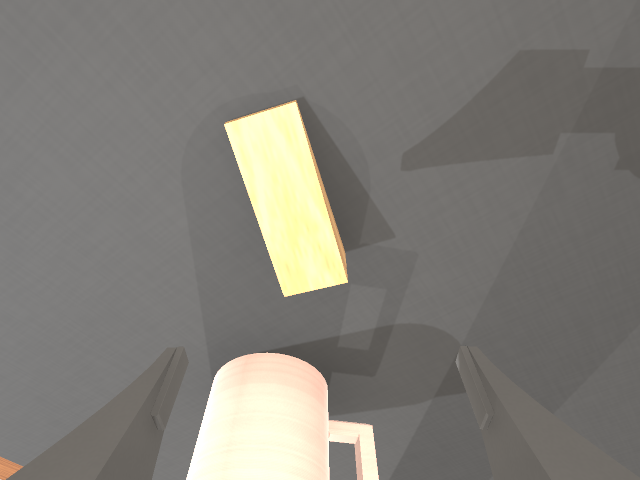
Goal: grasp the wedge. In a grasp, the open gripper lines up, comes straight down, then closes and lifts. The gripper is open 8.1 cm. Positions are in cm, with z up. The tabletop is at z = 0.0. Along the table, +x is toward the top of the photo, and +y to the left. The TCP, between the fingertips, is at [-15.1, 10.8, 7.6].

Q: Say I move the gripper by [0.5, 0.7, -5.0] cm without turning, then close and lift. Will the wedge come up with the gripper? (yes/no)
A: no
